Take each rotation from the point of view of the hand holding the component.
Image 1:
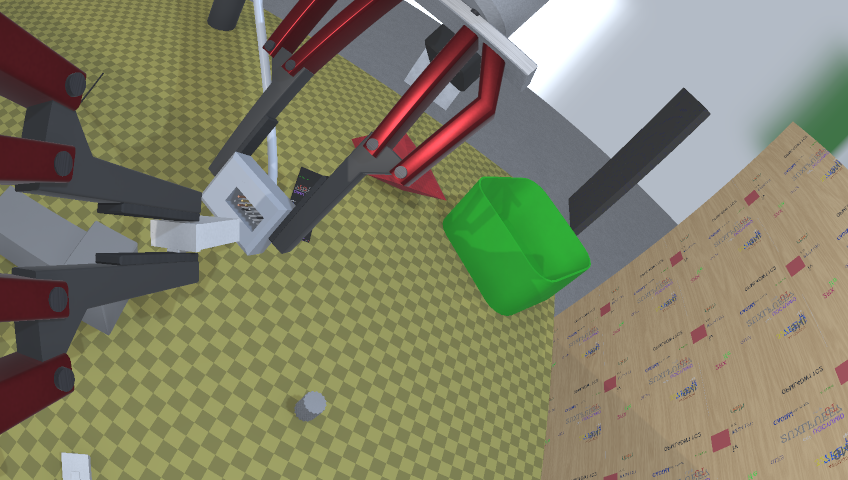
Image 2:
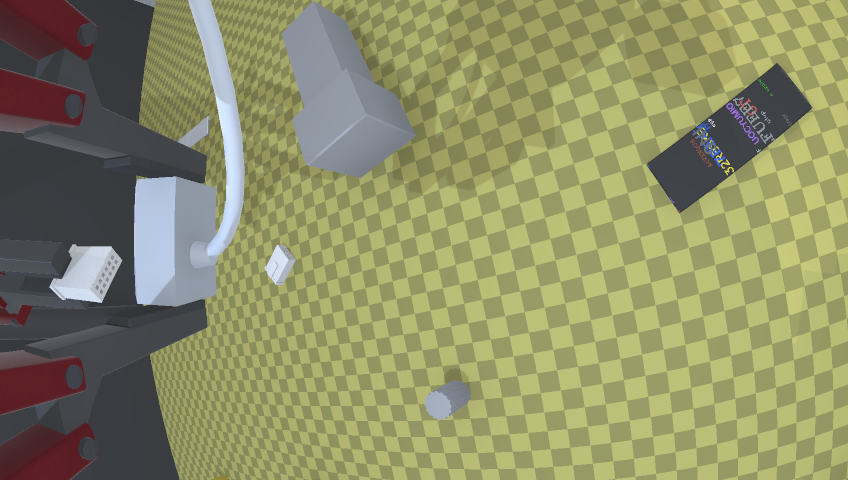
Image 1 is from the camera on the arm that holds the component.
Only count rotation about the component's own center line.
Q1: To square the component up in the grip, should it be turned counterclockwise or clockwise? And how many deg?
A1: Counterclockwise, 3°
